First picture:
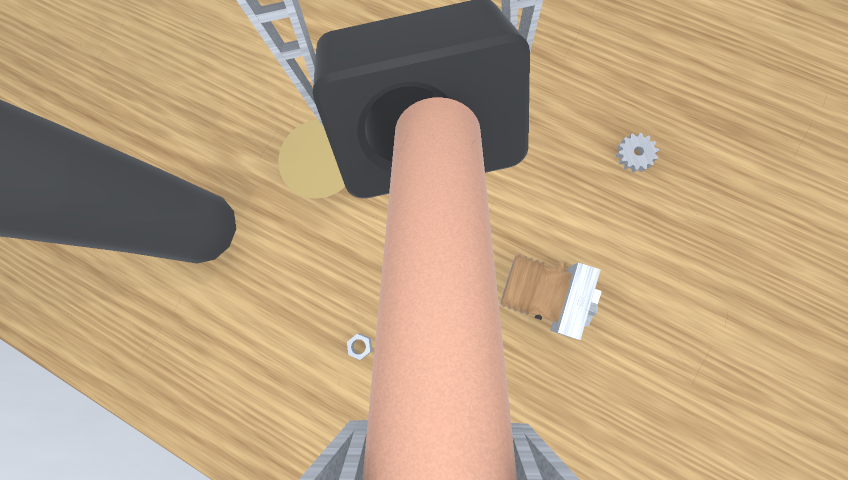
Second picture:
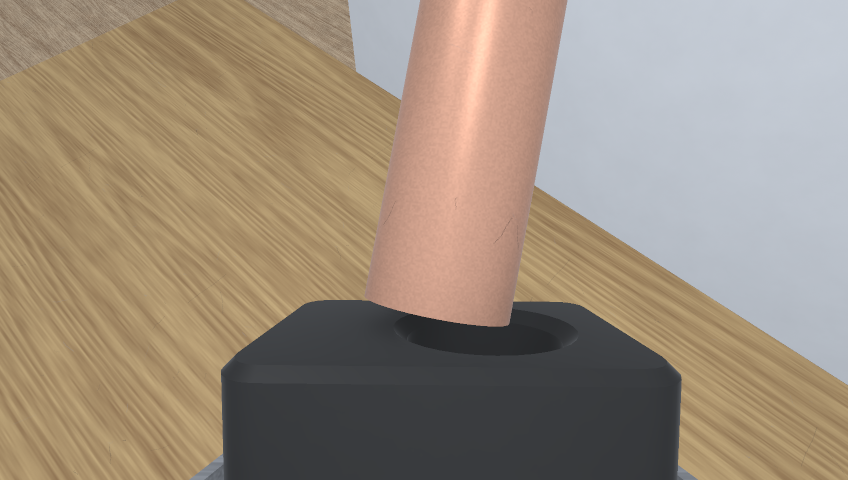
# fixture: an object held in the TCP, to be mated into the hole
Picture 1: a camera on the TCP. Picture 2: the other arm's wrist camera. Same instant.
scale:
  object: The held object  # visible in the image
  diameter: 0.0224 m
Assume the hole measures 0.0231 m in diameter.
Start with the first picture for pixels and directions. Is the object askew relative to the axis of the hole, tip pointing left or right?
Right

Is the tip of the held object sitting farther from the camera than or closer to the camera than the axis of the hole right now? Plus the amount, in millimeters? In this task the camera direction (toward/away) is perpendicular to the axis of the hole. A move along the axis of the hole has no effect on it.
2 mm farther

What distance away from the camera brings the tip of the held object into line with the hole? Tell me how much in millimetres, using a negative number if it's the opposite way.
-2

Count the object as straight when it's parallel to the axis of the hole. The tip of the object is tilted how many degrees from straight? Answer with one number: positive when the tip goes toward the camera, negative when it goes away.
+4°

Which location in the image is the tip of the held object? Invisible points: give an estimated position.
(437, 135)

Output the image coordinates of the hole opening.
(409, 131)

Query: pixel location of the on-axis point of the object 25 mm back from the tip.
(437, 203)

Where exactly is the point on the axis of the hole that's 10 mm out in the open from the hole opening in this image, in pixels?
(414, 152)

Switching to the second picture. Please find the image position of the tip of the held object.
(436, 308)

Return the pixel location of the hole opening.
(483, 326)

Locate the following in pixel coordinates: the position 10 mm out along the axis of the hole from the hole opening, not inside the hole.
(484, 260)

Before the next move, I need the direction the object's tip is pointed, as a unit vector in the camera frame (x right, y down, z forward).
[-0.18, 0.98, -0.02]

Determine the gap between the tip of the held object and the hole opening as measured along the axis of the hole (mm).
2

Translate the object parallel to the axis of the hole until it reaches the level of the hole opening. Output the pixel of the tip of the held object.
(436, 323)

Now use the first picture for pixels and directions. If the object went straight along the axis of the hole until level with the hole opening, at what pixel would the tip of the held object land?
(436, 130)

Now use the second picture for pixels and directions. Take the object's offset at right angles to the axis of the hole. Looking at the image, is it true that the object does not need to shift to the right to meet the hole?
No

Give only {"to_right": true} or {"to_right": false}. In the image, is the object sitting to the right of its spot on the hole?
{"to_right": false}

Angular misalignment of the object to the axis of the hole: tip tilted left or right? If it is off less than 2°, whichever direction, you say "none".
Left

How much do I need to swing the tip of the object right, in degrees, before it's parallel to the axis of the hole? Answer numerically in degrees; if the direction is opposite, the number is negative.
10
